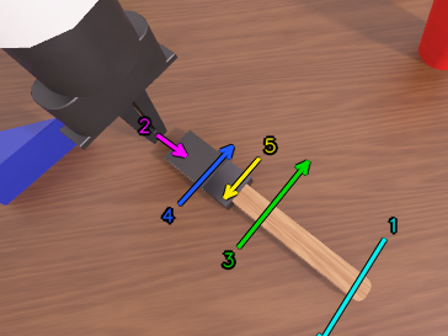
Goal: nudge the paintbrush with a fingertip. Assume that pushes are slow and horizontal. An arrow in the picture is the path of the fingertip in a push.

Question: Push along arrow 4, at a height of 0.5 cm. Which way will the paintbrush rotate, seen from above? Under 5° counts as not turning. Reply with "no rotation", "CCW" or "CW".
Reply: CW
